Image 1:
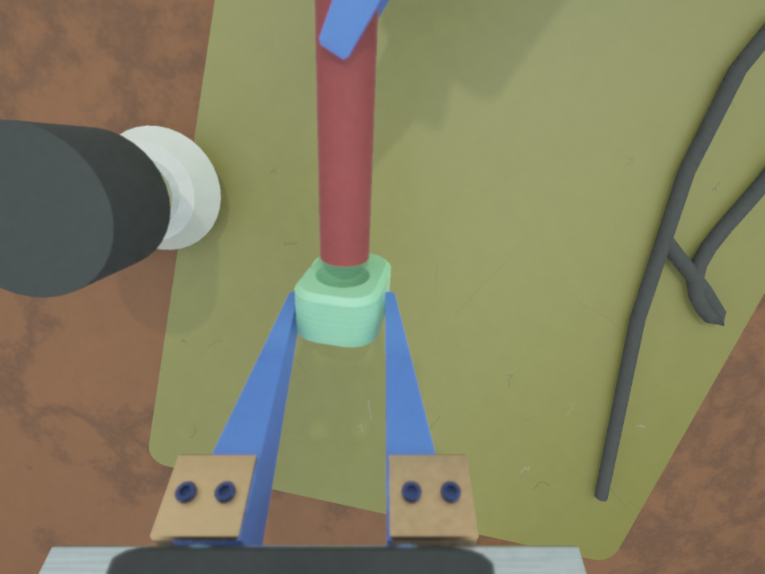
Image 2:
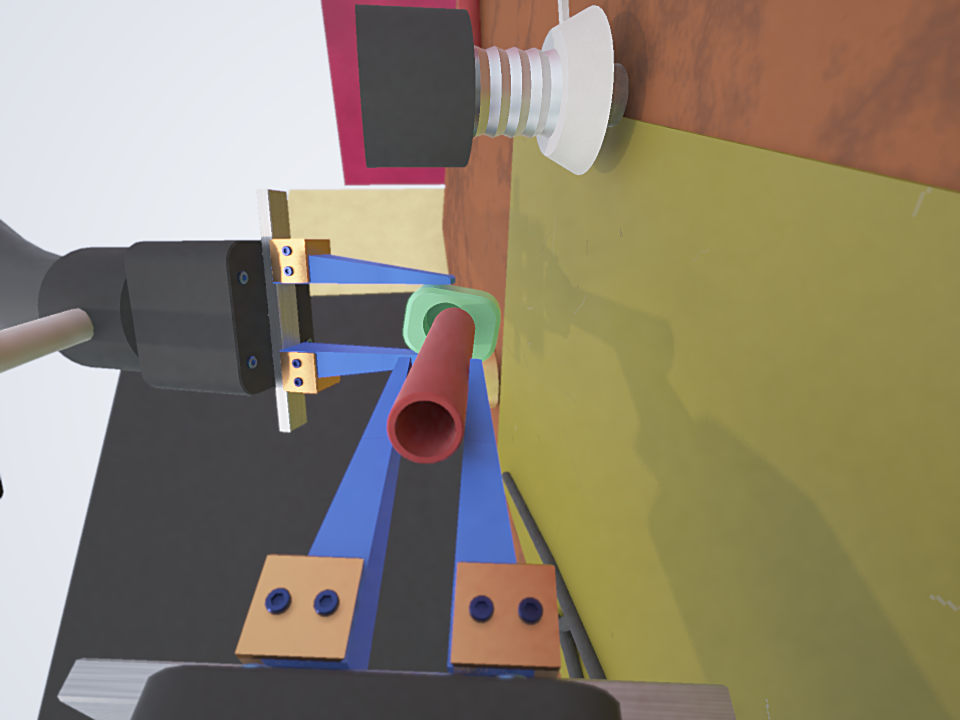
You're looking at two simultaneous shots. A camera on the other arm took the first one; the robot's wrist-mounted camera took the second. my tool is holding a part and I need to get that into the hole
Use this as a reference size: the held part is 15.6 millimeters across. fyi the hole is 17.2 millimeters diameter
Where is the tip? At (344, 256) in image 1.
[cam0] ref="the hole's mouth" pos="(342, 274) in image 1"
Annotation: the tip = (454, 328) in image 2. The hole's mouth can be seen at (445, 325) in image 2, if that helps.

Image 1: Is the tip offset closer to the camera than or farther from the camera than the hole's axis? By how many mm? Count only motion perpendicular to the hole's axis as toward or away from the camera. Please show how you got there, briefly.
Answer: Image 1: tip at (344, 256), hole at (342, 274)
Image 2: tip at (454, 328), hole at (445, 325)
Let g be the gap along the axis, d the offset away from image 1's camera, and s the offset to the right in image 1
s ≈ 0.5 mm
In image 1 it looks 5.8 mm out along the axis: 0.89 g + 0.46 d = 5.8
In image 2 it looks 3.3 mm across the axis (right is positive): 0.88 d + 0.47 s = 3.3
Solving: g = 4.7 mm, d = 3.5 mm
Answer: 3.5 mm farther
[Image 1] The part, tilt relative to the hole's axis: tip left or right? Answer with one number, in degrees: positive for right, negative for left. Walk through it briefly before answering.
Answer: Tip at (344, 256)
50 mm back along its center line: (346, 82)
If it were straight, that would be at (346, 82)
The difference has a component of 0.2 px left
At about 3.83 px/mm, that's 0.2 / 3.83 = 0.1 mm
Its rear end leans asin(0.1 / 50) = 0° that way
Answer: 0
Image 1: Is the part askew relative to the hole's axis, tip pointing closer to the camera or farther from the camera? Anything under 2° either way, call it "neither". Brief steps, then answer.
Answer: If it were straight, the part would be seen about 65° from end-on
It's seen about 66° from end-on
Its rear end leans 66 - 65 = 1° farther from the camera, so its tip points closer to the camera
Answer: neither
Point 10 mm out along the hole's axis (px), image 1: (343, 245)
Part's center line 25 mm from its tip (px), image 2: (449, 345)
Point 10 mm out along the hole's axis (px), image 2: (443, 331)
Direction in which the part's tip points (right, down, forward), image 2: [0.02, -0.27, 0.96]
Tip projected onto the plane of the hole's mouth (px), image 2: (455, 325)
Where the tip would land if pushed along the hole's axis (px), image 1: (344, 269)
